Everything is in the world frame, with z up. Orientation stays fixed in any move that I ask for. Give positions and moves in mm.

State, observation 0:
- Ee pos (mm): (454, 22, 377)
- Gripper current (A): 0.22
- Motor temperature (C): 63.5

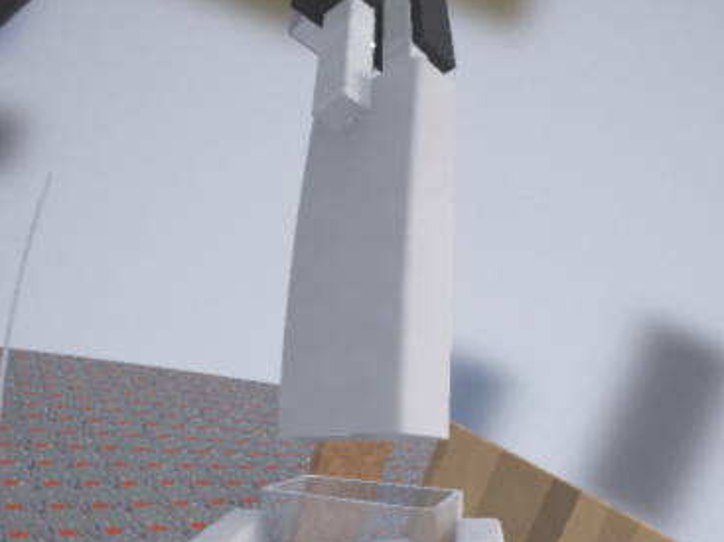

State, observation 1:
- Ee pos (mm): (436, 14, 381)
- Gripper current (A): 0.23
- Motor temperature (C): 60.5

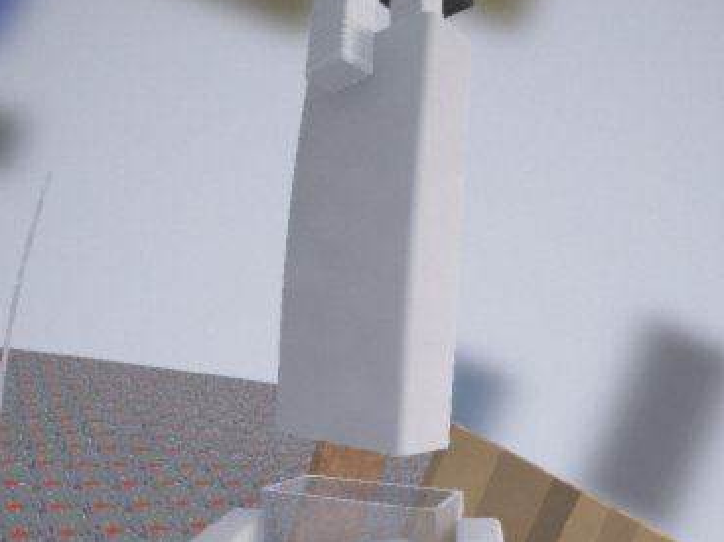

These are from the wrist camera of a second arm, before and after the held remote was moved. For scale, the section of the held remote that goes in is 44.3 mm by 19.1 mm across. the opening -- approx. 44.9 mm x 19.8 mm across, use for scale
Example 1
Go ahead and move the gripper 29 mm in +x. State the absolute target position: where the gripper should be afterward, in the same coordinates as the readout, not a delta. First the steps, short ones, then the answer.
Now at (436, 14, 381)
Move by (29, 0, 0)
x: 436 + 29 = 465
y: 14 + 0 = 14
z: 381 + 0 = 381
Final answer: (465, 14, 381)

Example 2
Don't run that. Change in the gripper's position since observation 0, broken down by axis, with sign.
(-18, -8, 4)
